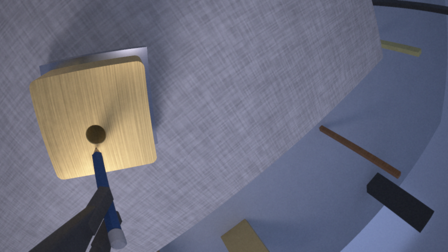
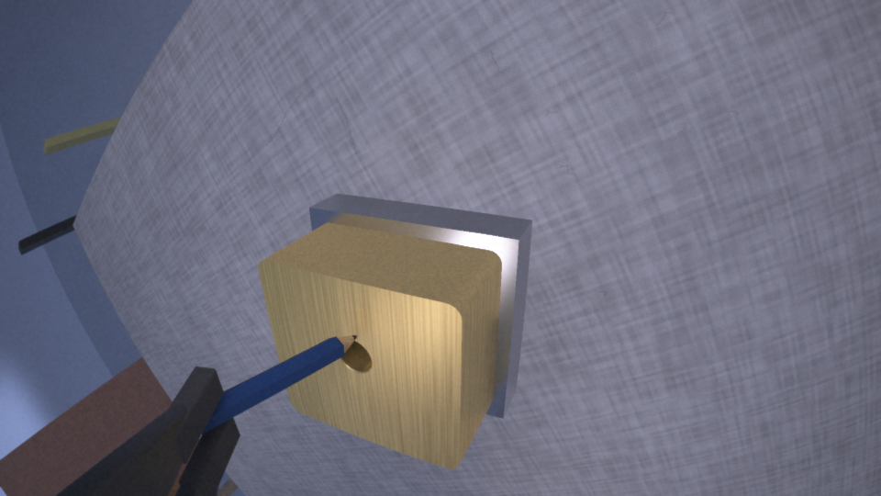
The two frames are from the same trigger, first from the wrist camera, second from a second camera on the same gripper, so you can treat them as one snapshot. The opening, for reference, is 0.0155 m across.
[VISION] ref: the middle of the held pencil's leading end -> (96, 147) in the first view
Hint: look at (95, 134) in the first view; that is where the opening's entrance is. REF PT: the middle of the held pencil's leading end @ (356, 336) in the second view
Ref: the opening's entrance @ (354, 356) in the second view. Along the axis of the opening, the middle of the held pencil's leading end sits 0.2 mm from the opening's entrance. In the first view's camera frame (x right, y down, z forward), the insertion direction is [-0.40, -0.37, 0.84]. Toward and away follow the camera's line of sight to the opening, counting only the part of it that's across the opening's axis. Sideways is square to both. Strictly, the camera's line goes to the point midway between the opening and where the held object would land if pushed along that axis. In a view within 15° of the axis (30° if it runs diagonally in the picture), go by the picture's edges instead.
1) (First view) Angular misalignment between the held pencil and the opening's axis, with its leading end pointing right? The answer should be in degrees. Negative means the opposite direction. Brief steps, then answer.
Leading end at (96, 147)
50 mm back along its center line: (104, 193)
If it were straight, that would be at (89, 187)
The difference has a component of 15.7 px right
At about 1.61 px/mm, that's 15.7 / 1.61 = 9.8 mm
Its back end leans asin(9.8 / 50) = 11° that way, so its leading end points left
Final answer: -11
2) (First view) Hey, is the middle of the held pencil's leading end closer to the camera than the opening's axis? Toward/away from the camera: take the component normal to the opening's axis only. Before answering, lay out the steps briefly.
The first view: leading end at (96, 147), opening at (95, 134)
The second view: leading end at (356, 336), opening at (354, 356)
Let g be the gap along the axis, d the offset away from the first view's camera, and s the offset to the right in the first view
s ≈ 2.2 mm
In the first view it looks 9.8 mm out along the axis: 0.43 g + 0.9 d - 0.01 s = 9.8
In the second view it looks -6.1 mm out along the axis: 0.78 g - 0.61 d + 0.14 s = -6.1
Solving: g = 0.2 mm, d = 10.8 mm
Final answer: No
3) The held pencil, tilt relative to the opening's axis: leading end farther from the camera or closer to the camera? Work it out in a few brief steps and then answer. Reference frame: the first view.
Leading end at (96, 147)
50 mm back along its center line: (104, 193)
If it were straight, that would be at (89, 187)
The difference has a component of 3.8 px farther from the camera
At about 1.28 px/mm, that's 3.8 / 1.28 = 3.0 mm
Its back end leans asin(3.0 / 50) = 3° that way, so its leading end points closer to the camera
Final answer: Closer
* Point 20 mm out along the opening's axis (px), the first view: (93, 147)
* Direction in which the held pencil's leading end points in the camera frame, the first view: [-0.53, -0.47, 0.71]
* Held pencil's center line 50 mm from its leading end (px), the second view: (249, 393)
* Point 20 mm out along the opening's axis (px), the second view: (324, 386)
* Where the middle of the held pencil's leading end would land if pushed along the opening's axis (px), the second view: (356, 335)
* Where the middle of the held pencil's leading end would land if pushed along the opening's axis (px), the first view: (96, 147)
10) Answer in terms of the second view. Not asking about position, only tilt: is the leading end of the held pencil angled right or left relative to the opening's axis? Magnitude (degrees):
Right, 12°
